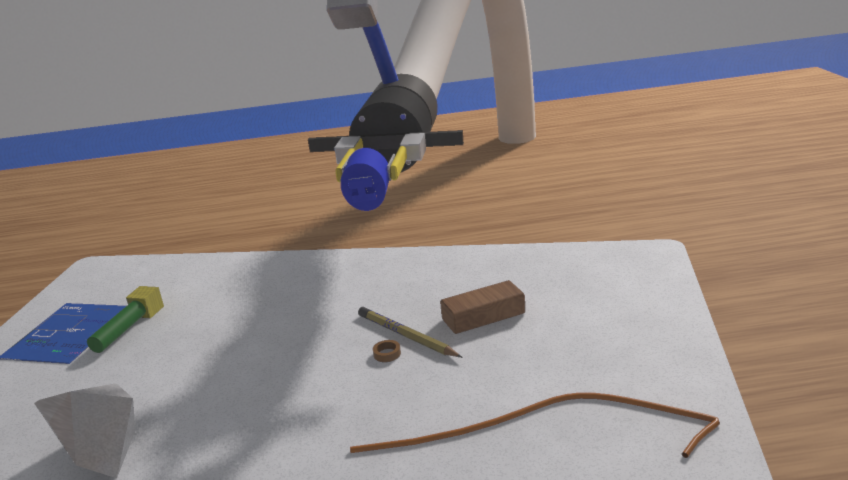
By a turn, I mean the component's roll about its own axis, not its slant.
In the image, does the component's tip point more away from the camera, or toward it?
toward
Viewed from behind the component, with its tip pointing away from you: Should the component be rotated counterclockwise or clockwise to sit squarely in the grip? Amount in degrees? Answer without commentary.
4° counterclockwise
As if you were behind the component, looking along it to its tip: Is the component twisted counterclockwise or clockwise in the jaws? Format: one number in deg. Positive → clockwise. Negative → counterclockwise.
4
